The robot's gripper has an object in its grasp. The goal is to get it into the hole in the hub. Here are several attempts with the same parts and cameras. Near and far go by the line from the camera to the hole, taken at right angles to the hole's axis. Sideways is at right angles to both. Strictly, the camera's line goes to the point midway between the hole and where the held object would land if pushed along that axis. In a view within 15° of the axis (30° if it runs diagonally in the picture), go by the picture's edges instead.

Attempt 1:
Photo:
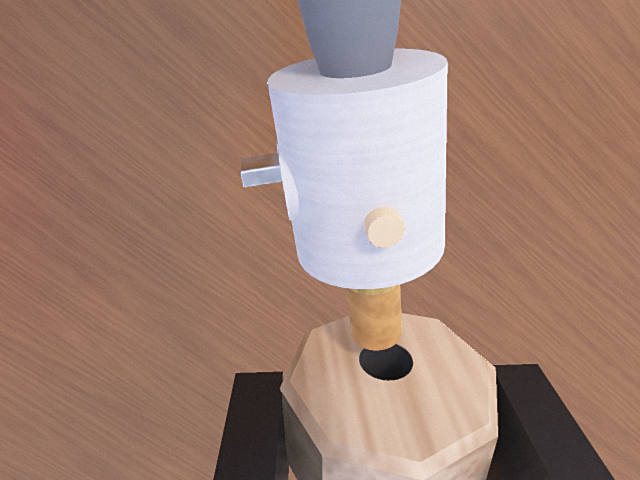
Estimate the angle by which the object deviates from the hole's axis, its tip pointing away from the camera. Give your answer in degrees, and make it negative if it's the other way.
1.5
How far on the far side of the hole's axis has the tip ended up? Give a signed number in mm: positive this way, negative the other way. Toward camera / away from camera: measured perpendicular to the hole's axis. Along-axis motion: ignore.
1
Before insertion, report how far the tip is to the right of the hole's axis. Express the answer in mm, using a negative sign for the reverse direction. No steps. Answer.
-2
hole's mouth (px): [385, 360]
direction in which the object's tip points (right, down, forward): [0.12, 0.85, 0.52]
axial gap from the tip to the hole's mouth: 5 mm

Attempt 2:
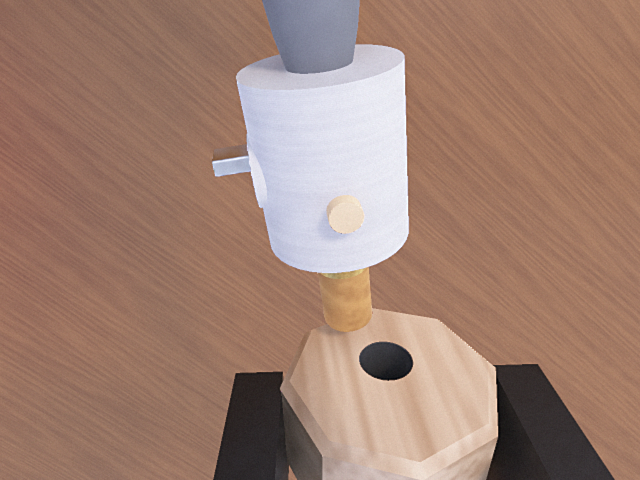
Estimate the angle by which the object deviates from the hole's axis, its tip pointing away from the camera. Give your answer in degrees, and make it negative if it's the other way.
2.5
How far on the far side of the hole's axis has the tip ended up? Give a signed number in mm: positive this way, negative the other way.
6
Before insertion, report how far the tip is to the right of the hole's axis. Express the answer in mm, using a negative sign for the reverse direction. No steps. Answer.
-7
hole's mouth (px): [385, 360]
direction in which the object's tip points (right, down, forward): [0.12, 0.84, 0.54]
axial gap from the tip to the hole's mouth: 5 mm

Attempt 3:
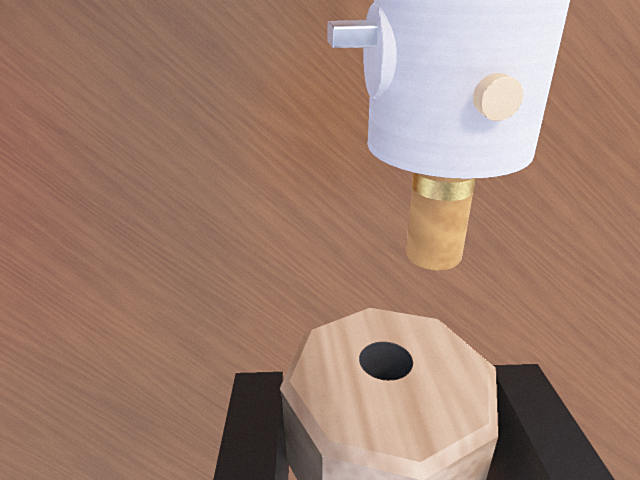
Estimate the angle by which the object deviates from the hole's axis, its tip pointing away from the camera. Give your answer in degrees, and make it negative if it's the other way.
0.0
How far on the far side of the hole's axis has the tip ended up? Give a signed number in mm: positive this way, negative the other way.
4
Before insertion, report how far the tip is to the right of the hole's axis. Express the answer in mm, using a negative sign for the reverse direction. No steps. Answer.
6
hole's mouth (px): [385, 360]
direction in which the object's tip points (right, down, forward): [0.01, 0.86, 0.51]
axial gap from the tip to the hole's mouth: 20 mm

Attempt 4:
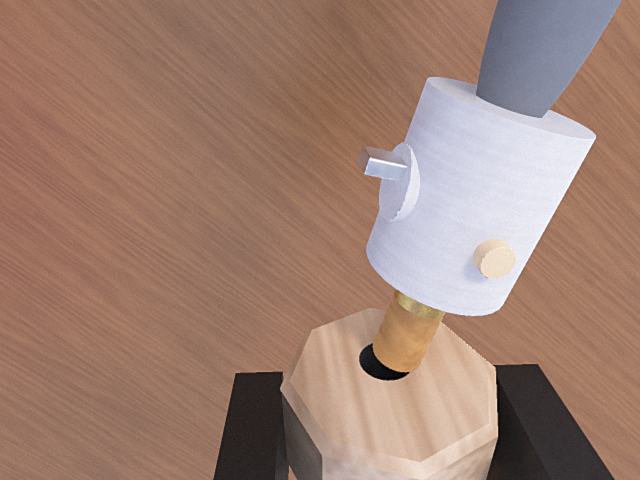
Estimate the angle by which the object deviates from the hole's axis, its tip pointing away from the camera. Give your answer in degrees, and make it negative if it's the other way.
-4.8
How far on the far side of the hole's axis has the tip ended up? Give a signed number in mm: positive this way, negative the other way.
0
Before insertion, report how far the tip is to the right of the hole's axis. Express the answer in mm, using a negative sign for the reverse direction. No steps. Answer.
2
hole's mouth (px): [385, 360]
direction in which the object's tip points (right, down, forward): [-0.26, 0.84, 0.47]
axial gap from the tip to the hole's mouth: 1 mm

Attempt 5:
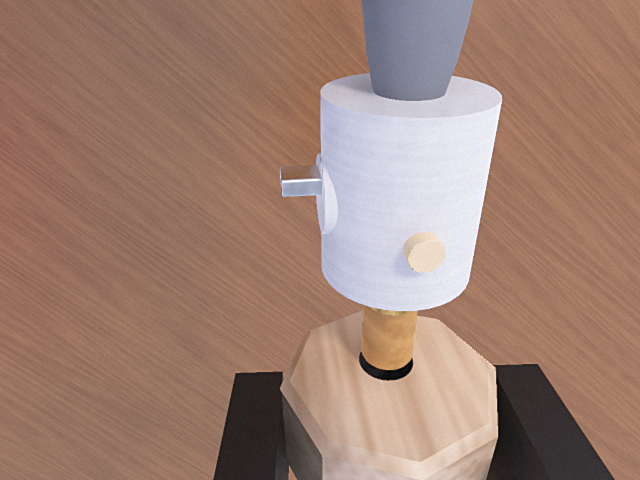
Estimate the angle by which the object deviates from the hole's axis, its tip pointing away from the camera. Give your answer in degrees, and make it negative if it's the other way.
0.0
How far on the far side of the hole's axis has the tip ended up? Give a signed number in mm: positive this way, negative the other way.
0
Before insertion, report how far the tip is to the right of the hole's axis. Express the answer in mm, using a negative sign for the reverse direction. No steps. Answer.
0
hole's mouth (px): [385, 360]
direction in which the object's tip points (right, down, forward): [0.01, 0.86, 0.51]
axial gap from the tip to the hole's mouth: 2 mm

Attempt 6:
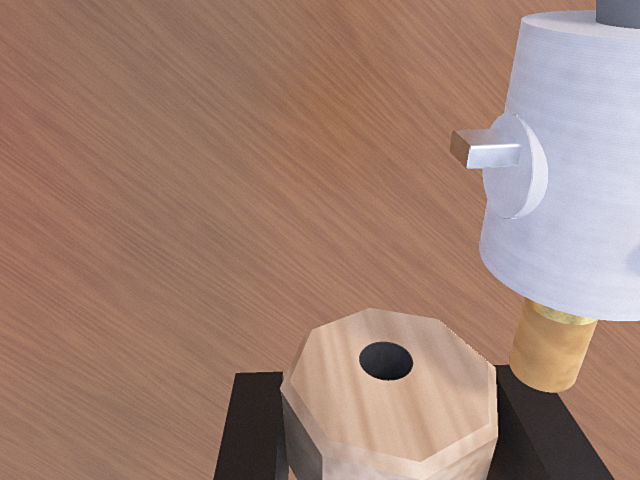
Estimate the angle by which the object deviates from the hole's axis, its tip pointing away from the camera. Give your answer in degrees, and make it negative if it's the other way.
0.0
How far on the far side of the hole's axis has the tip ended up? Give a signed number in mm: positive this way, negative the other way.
-6
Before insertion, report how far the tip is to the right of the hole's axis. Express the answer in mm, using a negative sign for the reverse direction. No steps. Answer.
23
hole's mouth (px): [385, 360]
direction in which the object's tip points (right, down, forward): [0.01, 0.86, 0.51]
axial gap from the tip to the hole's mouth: 11 mm

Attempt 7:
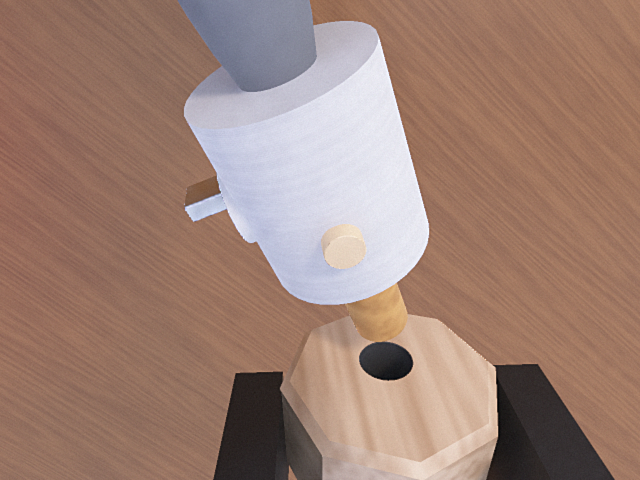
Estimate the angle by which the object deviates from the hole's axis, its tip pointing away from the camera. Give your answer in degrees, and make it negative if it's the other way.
13.2
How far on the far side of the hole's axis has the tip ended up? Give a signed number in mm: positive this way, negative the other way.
-1
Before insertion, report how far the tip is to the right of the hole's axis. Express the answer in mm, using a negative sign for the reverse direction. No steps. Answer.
-1
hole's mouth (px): [385, 360]
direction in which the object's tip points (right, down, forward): [0.33, 0.71, 0.62]
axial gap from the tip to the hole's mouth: 9 mm

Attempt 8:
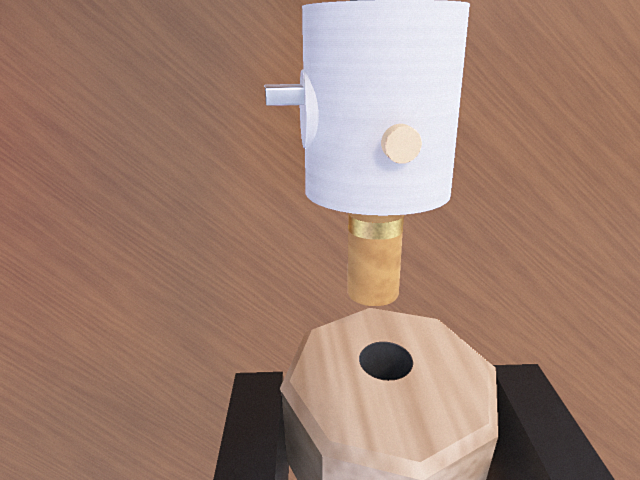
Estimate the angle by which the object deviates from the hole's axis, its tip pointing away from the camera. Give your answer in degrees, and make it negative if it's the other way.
-8.4
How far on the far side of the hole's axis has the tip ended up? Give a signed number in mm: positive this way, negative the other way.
4
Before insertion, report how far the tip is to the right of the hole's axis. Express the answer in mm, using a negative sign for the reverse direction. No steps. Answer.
-3
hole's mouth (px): [385, 360]
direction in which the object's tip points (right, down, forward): [0.01, 0.92, 0.38]
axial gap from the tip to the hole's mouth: 11 mm
